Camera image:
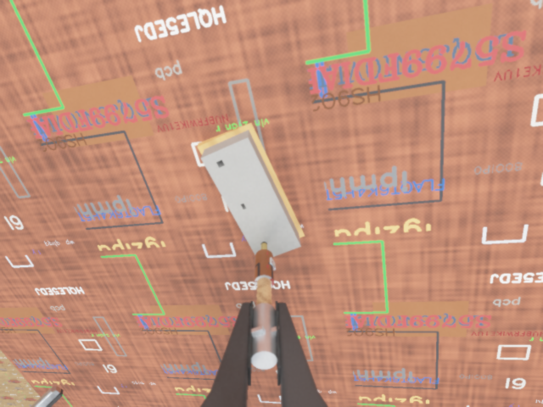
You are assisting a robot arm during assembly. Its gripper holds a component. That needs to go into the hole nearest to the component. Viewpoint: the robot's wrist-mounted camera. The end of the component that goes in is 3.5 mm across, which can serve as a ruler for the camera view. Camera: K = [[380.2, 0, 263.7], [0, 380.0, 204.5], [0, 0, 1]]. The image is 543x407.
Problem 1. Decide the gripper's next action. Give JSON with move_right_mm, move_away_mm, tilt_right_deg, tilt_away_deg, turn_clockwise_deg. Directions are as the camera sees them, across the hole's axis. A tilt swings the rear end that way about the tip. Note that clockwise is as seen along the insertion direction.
{"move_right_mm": 0.0, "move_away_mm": 0.0, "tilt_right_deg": 0, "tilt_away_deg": 0, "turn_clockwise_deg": 0}
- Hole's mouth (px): (264, 244)
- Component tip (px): (264, 245)
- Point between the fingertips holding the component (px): (264, 309)
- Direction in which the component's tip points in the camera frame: [0.00, -0.46, 0.89]
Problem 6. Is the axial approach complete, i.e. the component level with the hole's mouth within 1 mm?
Yes
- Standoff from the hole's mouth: 0.6 mm
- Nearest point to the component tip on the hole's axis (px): (264, 245)
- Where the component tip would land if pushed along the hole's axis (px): (264, 244)
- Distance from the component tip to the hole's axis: 0.0 mm
